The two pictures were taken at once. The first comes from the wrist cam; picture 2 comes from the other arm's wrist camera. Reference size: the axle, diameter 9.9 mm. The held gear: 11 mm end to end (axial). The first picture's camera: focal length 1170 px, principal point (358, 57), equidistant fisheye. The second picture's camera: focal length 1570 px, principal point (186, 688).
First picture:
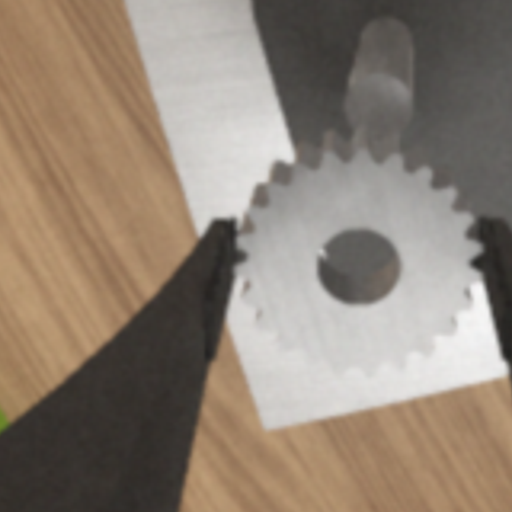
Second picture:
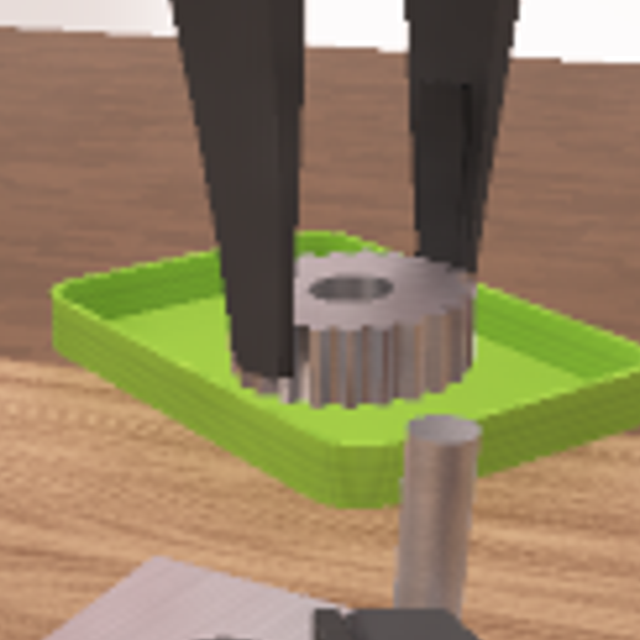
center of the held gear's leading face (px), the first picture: (358, 239)
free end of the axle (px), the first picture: (378, 107)
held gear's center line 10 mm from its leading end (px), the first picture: (358, 265)
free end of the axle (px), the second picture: (443, 428)
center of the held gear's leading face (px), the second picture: (350, 362)
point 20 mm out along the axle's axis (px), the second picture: (457, 282)
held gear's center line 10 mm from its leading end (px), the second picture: (350, 293)
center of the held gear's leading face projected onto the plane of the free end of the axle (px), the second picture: (349, 385)
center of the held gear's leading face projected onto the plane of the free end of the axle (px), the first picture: (359, 232)
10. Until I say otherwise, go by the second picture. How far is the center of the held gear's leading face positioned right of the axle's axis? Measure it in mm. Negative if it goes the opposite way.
-13.3
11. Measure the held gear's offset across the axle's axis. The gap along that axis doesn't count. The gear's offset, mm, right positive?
-13.3 mm
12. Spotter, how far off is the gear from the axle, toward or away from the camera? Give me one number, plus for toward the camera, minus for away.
-14.0 mm
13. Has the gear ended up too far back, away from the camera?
Yes
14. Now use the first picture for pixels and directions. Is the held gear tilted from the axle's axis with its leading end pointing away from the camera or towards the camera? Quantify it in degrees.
towards, 2 degrees
